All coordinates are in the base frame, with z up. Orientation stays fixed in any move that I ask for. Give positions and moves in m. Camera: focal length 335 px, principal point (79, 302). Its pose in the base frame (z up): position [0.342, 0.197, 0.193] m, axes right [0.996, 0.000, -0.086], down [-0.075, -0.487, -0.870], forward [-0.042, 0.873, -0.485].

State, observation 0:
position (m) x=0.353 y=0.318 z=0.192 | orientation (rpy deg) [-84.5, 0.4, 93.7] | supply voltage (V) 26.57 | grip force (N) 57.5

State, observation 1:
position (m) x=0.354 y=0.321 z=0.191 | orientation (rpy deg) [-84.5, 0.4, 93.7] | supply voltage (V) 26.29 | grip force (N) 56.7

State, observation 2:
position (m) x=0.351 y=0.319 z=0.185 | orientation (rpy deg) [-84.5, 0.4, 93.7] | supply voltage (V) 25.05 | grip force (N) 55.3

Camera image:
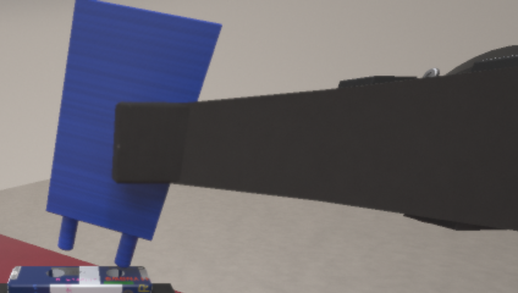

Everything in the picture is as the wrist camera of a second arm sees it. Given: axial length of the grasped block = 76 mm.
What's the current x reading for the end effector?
0.351 m
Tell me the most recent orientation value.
[-84.5, 0.4, 93.7]
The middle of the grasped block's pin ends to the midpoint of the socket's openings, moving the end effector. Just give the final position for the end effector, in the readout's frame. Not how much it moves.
x=0.347 y=0.315 z=0.180
